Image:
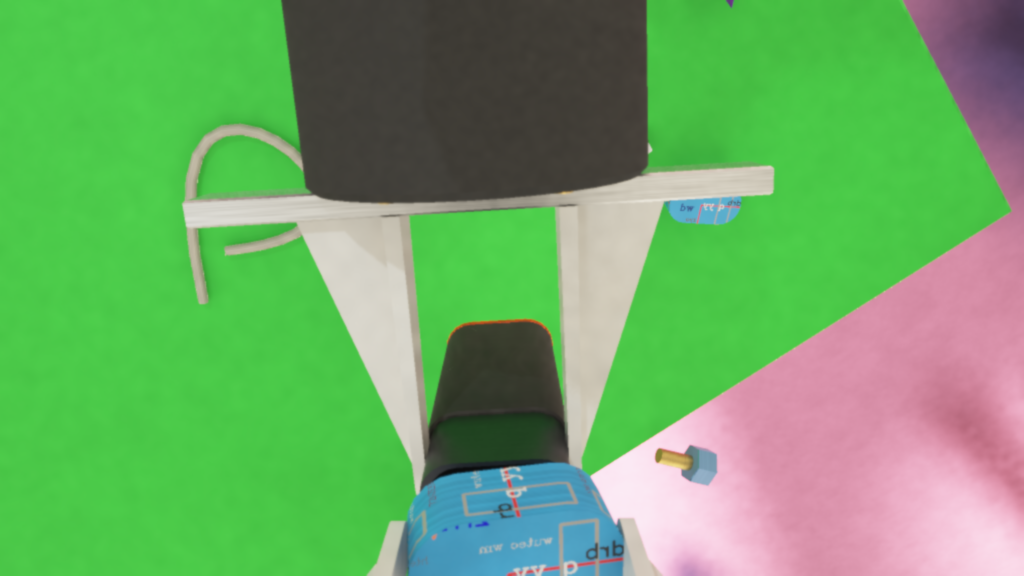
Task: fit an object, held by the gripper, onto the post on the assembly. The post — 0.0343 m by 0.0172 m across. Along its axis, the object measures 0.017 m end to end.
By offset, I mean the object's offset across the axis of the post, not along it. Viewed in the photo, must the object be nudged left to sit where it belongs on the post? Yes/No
Yes
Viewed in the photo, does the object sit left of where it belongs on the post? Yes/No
No
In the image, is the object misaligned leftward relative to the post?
No
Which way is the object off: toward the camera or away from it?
Toward the camera, 2.7 mm.
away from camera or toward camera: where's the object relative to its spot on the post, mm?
toward camera, 2.7 mm
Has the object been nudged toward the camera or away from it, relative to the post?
Toward it
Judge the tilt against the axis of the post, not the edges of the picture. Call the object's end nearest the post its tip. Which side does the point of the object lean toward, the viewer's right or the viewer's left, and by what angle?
The viewer's left, 8°
